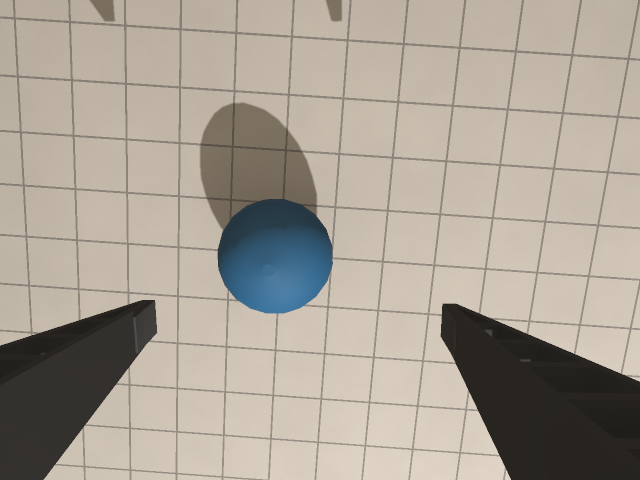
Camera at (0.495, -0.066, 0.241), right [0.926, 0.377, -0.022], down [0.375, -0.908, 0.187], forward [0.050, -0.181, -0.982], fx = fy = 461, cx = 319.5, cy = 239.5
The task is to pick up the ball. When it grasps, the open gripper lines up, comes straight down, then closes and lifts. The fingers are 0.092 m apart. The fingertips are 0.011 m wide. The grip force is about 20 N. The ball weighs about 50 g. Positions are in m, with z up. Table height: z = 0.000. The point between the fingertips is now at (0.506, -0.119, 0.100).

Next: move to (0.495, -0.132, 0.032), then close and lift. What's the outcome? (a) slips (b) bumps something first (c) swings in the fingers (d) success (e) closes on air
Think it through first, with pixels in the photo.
Open fingertips: (178, 283) and (373, 285)
Their height above the table: 0.032 m
Way in: clear.
The fingers overlap it by 0.021 m from their tips.
Width at the pads: 0.050 m
Once gripped, the pads press on it about 20° from head-on.
Weight: about 50 g
Center of mass: (275, 255), 0.012 m horizontally from the middle of where it's gripped
The pads can hold that.
Answer: d
